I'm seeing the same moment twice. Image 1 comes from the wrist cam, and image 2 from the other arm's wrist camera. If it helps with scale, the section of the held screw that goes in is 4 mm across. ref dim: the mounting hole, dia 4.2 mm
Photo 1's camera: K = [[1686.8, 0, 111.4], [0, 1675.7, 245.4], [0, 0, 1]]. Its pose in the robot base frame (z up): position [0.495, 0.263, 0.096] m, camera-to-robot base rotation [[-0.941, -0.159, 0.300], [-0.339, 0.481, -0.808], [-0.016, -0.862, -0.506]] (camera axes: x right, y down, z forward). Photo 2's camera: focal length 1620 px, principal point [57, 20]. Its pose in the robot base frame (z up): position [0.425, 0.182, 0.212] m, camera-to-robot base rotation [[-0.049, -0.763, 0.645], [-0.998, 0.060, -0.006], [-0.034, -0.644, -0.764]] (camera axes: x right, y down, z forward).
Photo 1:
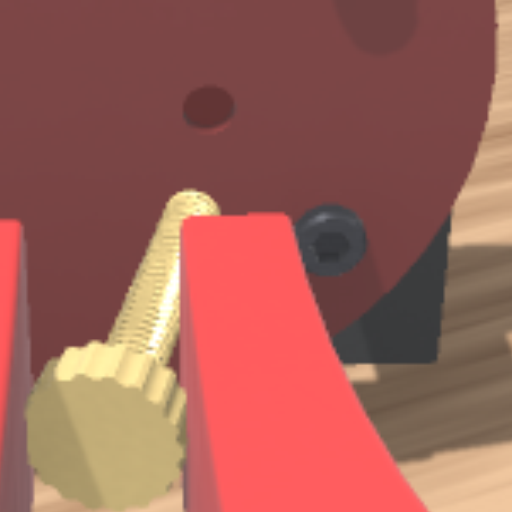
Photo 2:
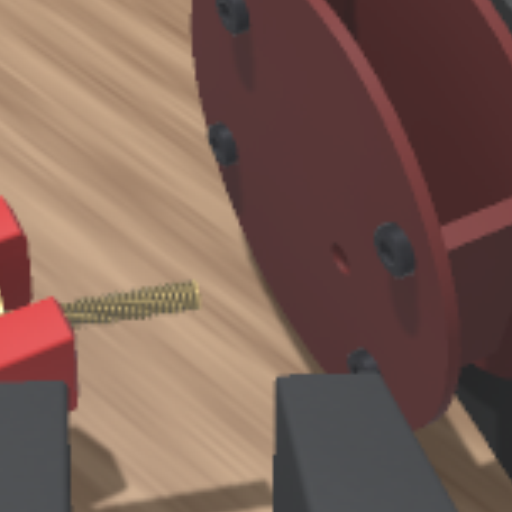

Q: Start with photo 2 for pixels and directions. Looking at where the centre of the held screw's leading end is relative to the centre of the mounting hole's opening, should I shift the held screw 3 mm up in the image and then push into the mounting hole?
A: No. That move goes the wrong way. Tilt the held screw's rear end 12.8° down in the image and 6.6° toward the camera, pivoting on its leading end. Move the held screw 3 mm down in the image. Then guide it straight in.
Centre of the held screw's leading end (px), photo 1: [193, 214]
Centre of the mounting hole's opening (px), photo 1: [209, 109]
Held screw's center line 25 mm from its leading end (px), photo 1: [109, 422]
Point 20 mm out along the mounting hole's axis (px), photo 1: [228, 235]
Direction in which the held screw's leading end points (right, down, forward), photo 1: [0.23, -0.50, 0.84]
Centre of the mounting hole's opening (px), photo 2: [340, 258]
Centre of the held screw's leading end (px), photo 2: [197, 294]
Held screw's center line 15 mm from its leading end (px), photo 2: [76, 313]
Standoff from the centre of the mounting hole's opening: 19 mm
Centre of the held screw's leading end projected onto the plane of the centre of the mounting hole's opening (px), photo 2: [332, 239]
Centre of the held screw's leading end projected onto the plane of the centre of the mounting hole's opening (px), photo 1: [179, 99]
